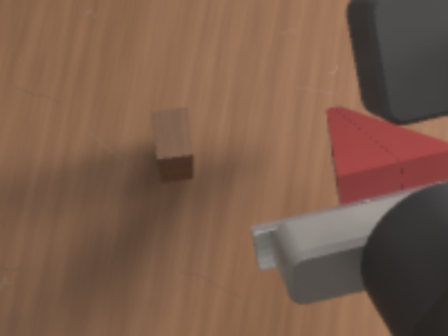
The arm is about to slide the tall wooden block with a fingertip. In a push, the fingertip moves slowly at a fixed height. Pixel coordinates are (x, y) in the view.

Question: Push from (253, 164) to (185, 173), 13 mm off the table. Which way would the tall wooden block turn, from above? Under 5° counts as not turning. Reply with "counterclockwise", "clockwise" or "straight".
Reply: clockwise
